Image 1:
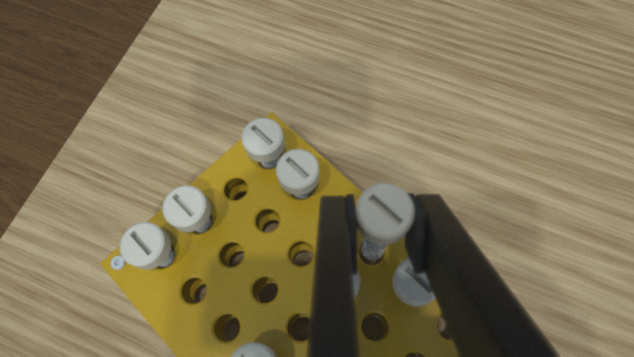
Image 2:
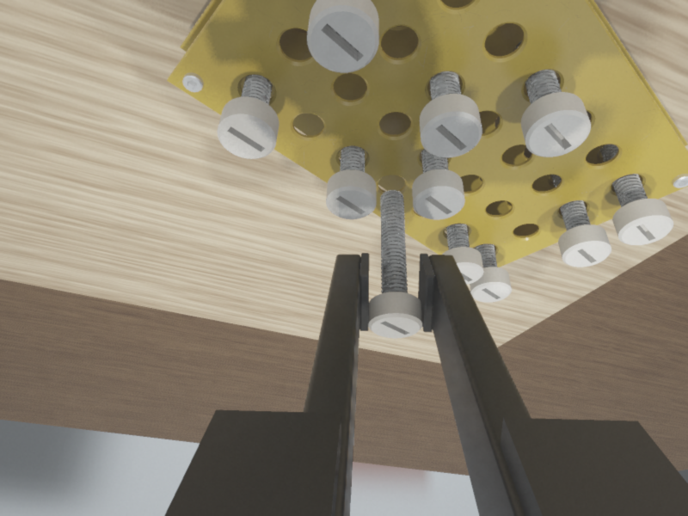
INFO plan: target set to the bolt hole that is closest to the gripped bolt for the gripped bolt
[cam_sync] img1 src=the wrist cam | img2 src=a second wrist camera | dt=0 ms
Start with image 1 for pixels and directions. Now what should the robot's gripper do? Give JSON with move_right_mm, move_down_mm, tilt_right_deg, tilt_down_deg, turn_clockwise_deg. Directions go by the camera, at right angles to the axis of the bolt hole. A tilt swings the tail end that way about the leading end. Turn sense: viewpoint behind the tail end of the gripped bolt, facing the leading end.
{"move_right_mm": 0.0, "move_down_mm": -0.2, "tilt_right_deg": 0, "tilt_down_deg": 0, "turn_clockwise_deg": 0}
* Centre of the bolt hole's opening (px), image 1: (371, 252)
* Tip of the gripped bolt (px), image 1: (372, 249)
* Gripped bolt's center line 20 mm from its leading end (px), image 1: (376, 236)
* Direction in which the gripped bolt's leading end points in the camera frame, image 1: [0.04, 0.36, 0.93]
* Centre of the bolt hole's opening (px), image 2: (391, 186)
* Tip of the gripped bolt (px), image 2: (392, 197)
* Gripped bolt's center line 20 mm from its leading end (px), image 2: (393, 245)
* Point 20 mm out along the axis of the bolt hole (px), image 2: (392, 232)
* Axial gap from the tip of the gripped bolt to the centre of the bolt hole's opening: 5 mm
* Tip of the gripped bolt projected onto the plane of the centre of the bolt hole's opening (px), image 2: (391, 185)
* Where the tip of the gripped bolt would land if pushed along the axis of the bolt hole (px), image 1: (371, 252)
